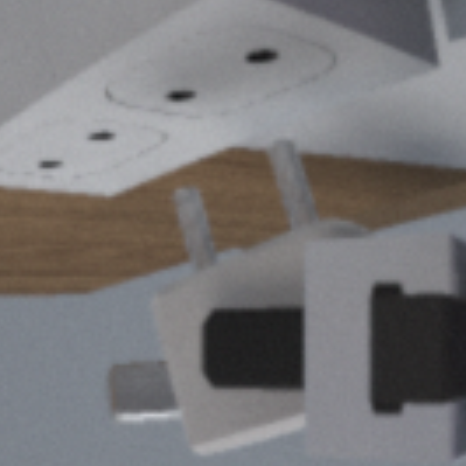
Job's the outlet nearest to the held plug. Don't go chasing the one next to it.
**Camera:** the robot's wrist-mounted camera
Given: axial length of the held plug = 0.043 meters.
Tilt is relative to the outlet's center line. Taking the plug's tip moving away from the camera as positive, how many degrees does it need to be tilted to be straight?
-5°

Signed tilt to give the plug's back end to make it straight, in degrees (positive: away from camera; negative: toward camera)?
+5°

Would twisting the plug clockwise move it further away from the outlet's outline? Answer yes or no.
Yes

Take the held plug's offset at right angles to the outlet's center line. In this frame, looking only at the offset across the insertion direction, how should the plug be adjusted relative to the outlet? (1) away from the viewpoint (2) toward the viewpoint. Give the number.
2

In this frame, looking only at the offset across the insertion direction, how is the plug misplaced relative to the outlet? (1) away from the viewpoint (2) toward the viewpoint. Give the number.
1

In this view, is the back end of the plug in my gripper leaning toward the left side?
No

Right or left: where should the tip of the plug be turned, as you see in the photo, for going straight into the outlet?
right
